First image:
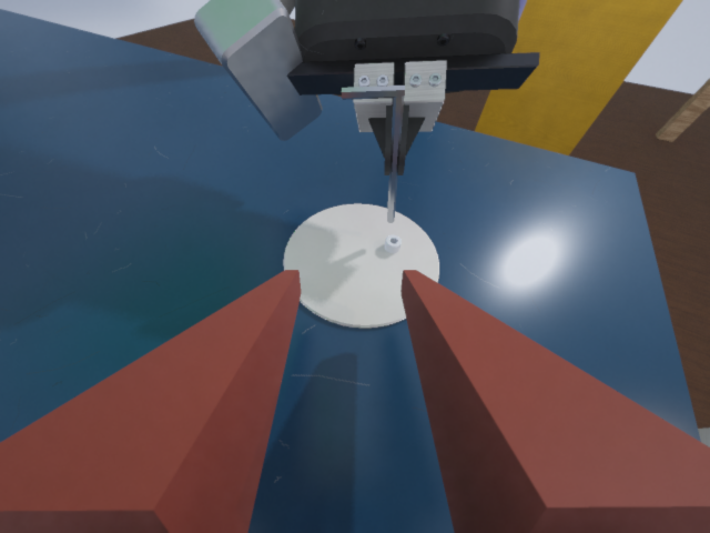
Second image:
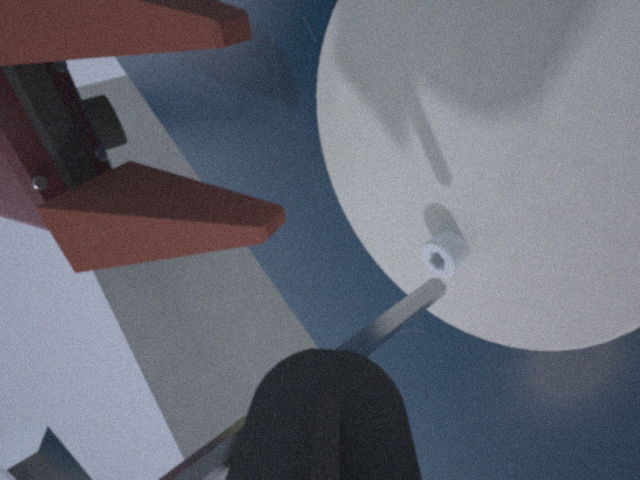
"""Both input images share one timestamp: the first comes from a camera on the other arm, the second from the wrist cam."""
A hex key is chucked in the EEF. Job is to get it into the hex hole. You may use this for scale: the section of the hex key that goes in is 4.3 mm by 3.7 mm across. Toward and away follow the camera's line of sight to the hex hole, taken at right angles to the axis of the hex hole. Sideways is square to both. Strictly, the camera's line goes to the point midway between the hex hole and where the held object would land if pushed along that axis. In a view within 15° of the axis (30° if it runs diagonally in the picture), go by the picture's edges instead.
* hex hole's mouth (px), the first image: [393, 240]
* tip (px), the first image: [390, 221]
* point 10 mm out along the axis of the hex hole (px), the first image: [396, 228]
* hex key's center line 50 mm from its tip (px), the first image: [396, 131]
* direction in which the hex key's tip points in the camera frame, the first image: [0.06, 0.66, 0.75]
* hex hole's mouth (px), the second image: [436, 260]
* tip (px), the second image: [439, 285]
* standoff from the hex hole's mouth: 8.1 mm
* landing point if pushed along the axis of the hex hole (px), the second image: [464, 267]
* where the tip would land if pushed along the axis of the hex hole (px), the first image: [388, 231]
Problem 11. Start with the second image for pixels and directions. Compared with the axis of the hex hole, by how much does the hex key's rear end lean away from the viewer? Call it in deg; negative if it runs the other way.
-7
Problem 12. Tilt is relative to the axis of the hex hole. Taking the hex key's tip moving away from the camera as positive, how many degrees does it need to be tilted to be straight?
-7°
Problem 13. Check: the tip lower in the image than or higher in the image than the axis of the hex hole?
lower
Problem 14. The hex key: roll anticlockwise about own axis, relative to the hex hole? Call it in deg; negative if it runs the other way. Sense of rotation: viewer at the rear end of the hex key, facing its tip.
-6
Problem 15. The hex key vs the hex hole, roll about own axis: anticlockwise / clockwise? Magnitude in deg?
clockwise, 6°
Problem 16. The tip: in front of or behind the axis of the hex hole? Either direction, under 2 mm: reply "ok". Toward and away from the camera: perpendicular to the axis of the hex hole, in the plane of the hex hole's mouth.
in front
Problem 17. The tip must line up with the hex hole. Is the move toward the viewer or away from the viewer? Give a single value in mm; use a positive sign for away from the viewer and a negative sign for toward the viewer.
6.2
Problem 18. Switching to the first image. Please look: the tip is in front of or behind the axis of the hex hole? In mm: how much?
behind, 6.6 mm
